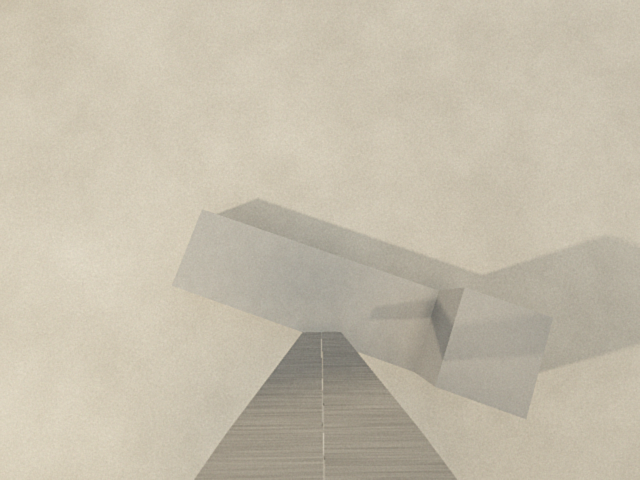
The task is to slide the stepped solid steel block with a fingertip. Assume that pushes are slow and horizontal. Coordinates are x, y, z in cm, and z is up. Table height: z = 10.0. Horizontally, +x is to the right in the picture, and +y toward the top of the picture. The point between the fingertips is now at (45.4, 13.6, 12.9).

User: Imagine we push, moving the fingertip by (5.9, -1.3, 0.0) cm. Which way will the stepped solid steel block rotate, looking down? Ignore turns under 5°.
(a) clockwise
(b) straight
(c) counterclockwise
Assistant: c

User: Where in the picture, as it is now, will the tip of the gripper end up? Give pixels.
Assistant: (494, 375)

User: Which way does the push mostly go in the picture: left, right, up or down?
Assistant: right

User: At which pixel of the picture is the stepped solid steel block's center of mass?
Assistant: (381, 314)

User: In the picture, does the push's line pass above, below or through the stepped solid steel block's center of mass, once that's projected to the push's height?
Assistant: Below it

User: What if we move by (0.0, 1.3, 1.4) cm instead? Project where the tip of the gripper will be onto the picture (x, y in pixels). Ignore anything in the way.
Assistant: (321, 298)
